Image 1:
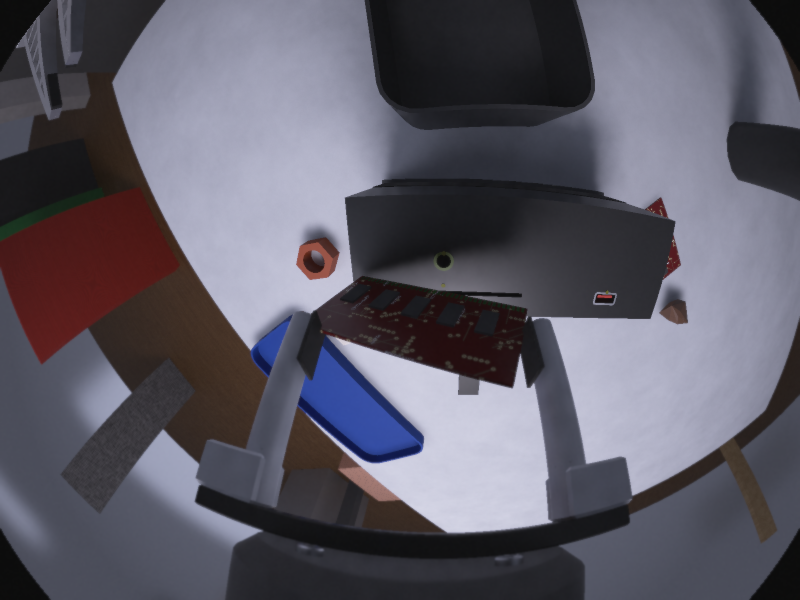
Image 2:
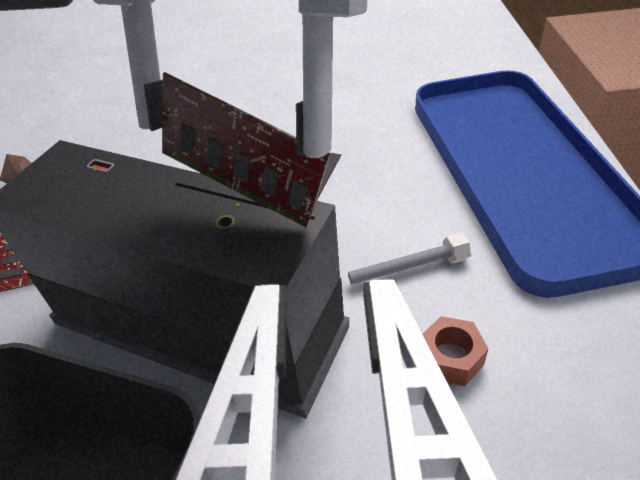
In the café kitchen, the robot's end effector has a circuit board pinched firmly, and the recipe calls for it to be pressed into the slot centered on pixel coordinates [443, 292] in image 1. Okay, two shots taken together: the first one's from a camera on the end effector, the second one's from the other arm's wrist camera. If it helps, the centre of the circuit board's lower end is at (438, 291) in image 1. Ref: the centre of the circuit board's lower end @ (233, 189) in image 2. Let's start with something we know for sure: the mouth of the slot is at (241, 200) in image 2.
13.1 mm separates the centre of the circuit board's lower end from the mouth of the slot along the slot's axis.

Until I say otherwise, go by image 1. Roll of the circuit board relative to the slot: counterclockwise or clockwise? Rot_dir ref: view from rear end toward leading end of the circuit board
clockwise
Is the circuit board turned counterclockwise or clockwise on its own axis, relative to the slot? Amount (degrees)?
2° clockwise
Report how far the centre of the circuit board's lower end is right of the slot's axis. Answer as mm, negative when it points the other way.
-2.3
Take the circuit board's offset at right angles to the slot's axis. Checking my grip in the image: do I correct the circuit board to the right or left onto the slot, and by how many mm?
Right, 2.3 mm
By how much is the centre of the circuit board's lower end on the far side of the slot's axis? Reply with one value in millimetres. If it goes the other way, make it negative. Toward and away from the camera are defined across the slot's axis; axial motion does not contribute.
-6.5
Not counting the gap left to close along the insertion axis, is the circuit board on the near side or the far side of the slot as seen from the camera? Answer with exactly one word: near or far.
near
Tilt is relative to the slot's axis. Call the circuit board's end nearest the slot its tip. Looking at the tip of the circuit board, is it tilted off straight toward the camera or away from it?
Toward
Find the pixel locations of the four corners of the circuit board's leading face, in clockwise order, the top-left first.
(365, 276), (523, 307), (522, 310), (365, 279)
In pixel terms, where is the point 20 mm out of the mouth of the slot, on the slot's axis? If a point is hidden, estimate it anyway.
(441, 313)
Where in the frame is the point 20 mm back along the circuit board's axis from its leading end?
(420, 314)
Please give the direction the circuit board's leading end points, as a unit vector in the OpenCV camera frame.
[0.44, -0.45, 0.78]
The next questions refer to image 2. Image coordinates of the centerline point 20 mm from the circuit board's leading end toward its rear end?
(238, 157)
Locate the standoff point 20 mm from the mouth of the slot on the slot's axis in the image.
(234, 168)
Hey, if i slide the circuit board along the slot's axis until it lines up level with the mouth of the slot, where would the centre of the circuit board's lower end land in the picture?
(238, 209)
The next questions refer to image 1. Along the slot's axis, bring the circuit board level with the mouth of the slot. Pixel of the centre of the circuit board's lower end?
(439, 280)
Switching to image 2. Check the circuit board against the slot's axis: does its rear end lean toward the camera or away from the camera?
toward
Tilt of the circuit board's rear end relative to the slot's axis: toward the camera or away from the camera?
toward
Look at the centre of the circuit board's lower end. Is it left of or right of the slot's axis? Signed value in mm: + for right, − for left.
-2.5
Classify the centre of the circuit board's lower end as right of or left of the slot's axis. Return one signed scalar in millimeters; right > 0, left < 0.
-2.5
